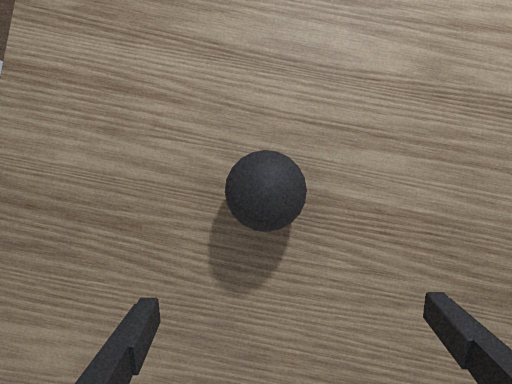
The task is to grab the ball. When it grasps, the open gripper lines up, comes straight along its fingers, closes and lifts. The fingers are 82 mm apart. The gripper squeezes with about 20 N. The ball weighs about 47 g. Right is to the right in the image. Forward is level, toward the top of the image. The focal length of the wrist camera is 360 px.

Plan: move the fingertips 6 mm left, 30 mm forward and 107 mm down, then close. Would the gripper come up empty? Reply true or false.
true
